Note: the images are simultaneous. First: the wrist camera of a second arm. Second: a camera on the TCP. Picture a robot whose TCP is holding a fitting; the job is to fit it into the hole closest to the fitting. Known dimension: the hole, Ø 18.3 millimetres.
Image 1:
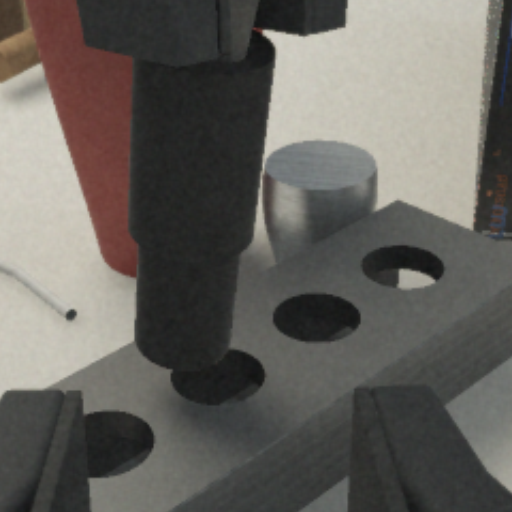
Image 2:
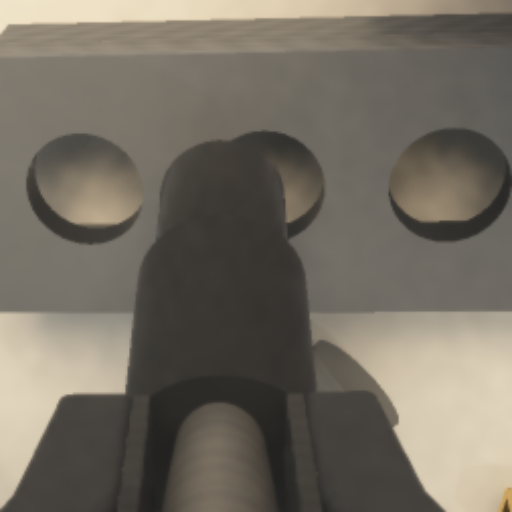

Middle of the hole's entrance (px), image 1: (217, 375)
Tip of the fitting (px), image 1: (182, 342)
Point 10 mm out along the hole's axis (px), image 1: (215, 333)
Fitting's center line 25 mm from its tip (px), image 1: (191, 226)
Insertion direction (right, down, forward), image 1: [0.04, 0.79, 0.62]
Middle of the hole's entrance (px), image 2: (264, 188)
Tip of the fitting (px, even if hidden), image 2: (222, 193)
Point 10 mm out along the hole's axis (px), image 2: (262, 215)
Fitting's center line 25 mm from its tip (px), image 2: (221, 289)
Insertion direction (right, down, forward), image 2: [0.07, -0.53, 0.84]
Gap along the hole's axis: 9.3 mm
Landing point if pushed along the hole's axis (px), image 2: (226, 169)
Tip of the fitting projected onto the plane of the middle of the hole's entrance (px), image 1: (185, 381)
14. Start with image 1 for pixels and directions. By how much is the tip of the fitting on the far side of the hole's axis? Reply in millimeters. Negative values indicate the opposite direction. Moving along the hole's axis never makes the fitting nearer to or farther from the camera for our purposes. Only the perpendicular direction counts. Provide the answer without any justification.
-1.3
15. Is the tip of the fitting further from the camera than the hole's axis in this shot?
No
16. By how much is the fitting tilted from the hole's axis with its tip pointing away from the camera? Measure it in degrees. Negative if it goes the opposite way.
+2
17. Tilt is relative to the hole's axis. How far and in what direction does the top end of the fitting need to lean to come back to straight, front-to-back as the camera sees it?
2° away from the camera
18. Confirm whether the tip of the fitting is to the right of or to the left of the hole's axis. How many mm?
6.4 mm left
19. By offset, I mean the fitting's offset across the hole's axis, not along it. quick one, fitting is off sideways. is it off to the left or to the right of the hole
to the left
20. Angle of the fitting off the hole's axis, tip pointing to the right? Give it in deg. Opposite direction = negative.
-7
